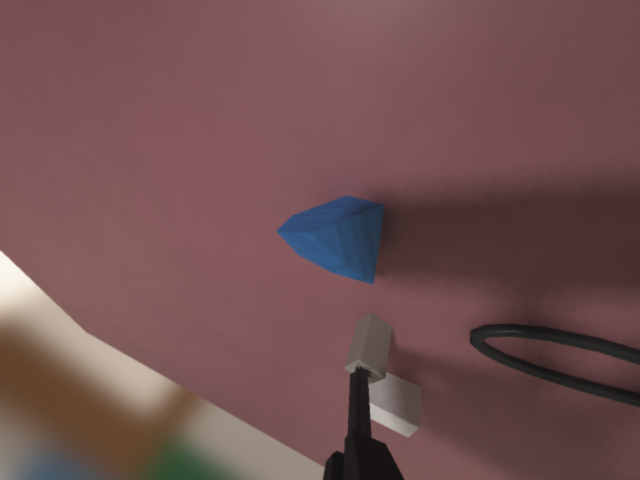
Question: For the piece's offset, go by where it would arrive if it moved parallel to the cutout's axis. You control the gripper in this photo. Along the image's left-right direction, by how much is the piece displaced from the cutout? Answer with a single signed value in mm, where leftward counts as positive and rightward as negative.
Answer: +1.6 mm
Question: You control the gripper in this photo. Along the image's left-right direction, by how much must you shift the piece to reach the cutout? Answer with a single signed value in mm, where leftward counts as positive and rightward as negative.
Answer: -1.6 mm
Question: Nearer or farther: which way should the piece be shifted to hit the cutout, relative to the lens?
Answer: Farther
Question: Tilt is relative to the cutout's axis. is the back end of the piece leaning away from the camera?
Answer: no
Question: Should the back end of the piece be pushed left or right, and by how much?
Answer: Left, 10°
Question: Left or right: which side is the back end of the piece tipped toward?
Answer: Right
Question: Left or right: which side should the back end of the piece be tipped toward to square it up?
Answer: Left
